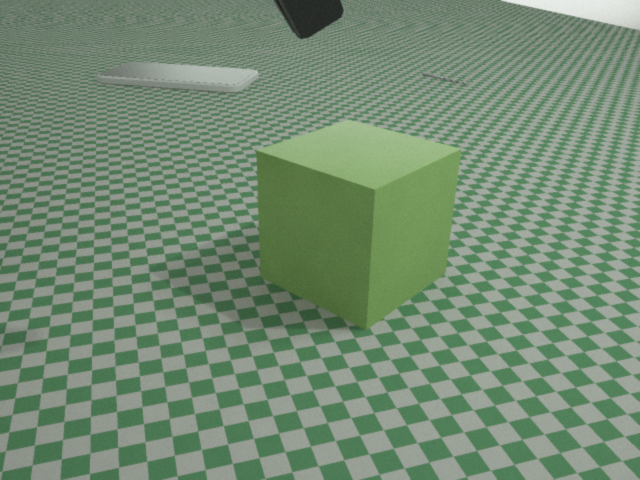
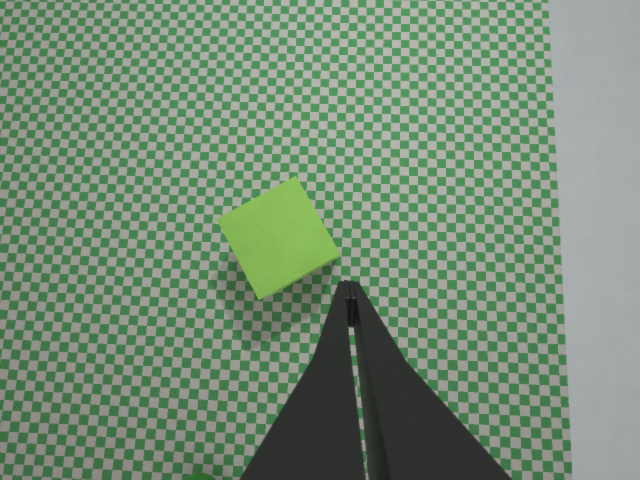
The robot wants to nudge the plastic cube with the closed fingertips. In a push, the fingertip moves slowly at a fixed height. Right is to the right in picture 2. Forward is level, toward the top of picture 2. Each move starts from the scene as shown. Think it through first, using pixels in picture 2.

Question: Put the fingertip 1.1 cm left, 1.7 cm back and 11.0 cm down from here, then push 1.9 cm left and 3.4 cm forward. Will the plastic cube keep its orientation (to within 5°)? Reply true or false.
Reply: Center of mass: (284, 241)
Path: (324, 305) to (301, 263)
Looking along the push, its line passes 0.2 cm right of the center of mass.
That leaves almost no lever to turn it.
Answer: true

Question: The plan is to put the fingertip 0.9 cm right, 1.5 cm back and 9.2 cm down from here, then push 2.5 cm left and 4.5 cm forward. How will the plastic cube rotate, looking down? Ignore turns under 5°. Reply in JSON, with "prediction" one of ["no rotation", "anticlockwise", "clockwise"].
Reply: Center of mass: (284, 241)
Path: (351, 306) to (318, 247)
Looking along the push, its line passes 2.0 cm right of the center of mass.
Pushing on the right turns it counterclockwise.
Answer: {"prediction": "anticlockwise"}

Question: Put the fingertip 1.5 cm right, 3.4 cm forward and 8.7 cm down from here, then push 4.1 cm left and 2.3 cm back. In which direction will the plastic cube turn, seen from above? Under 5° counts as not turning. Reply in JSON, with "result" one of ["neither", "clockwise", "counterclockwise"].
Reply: Center of mass: (284, 241)
Path: (358, 239) to (305, 269)
Looking along the push, its line passes 2.7 cm left of the center of mass.
Pushing on the left turns it clockwise.
Answer: {"result": "clockwise"}

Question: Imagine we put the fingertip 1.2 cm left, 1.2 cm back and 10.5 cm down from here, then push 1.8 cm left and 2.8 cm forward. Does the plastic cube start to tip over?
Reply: Center of mass: (284, 241)
Path: (323, 300) to (301, 265)
The push is 1.1 cm up, and the edge of the base is 3.0 cm past the center of mass.
Tipping takes table friction over about 2.7, and most tables have less.
Answer: No.

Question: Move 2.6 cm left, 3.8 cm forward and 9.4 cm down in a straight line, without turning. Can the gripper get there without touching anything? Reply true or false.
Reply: Path of the gripper's tip: (347, 294) to (305, 235)
Height above the table: 11.6 cm to 2.2 cm
After 6.0 cm, a finger hits the plastic cube at (317, 263).
Answer: false
